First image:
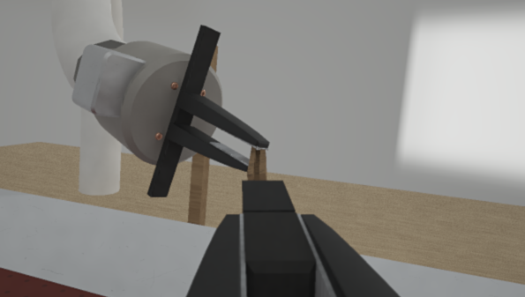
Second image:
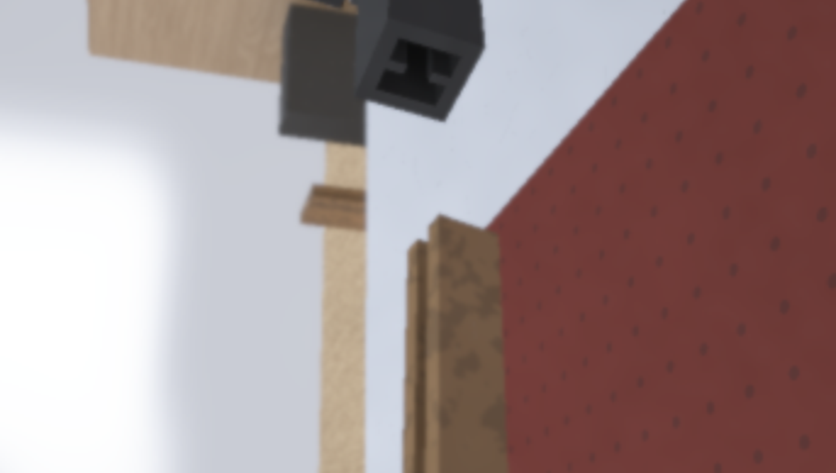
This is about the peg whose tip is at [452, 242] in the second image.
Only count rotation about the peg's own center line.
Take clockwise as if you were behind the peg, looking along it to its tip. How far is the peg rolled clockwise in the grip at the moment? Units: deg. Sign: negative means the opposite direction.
26
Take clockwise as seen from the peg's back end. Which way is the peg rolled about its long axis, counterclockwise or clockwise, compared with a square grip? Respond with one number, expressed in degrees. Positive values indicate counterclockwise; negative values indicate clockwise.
-26
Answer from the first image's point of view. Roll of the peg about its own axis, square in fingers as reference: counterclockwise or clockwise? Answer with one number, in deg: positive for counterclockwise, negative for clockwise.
26
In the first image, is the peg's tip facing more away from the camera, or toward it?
Toward
